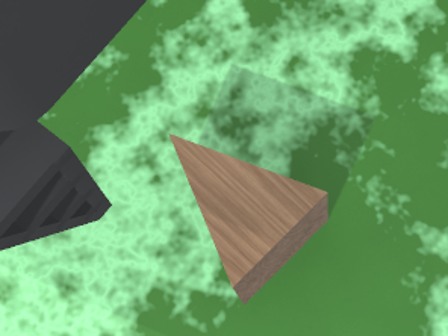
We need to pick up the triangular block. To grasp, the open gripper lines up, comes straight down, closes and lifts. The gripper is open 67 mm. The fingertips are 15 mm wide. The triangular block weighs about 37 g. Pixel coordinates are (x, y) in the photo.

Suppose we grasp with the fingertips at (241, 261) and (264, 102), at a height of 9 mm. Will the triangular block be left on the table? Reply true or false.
true
